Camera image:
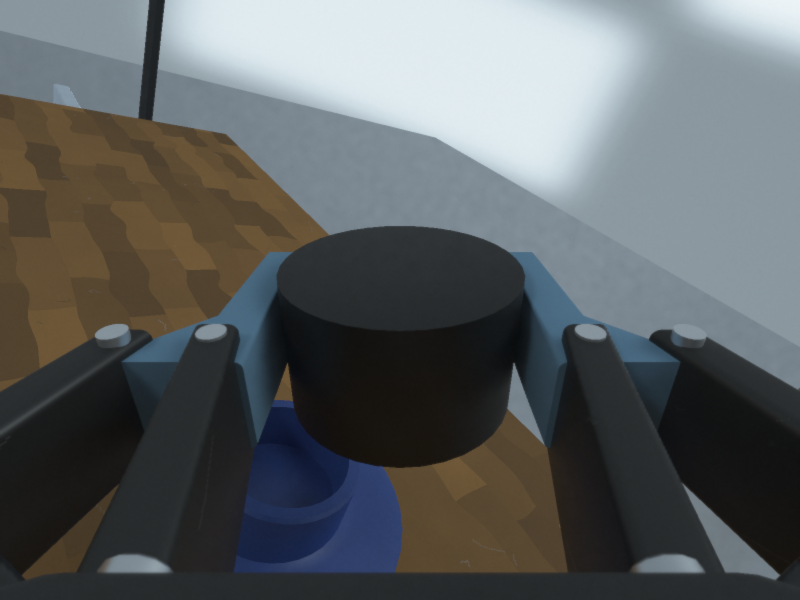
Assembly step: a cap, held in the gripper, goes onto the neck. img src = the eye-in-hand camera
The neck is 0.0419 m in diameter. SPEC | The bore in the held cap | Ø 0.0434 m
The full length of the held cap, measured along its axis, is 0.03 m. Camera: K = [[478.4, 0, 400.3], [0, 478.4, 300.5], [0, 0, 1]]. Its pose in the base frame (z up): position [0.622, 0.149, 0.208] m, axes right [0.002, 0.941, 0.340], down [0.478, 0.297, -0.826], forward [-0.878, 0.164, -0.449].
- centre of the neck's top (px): (288, 452)
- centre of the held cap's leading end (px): (400, 386)
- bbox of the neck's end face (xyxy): [209, 400, 358, 518]
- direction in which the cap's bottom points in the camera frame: [0.00, 0.88, 0.47]
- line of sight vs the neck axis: 43 degrees
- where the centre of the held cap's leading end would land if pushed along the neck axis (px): (351, 495)

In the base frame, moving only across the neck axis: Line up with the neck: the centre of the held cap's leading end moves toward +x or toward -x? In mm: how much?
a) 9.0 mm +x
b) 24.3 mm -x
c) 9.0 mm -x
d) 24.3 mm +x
c

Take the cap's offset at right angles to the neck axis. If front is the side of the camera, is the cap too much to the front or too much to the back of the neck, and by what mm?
Too much to the front, 6.0 mm.

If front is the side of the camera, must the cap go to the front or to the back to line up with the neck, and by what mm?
To the back, 6.0 mm.

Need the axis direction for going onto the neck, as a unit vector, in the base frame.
[0.00, 0.00, -1.00]

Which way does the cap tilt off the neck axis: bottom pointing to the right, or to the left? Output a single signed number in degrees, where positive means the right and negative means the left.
20

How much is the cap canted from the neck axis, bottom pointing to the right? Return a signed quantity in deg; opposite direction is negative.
20

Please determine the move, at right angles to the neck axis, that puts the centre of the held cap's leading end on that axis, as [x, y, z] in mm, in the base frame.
[-9.0, -18.6, 0.0]
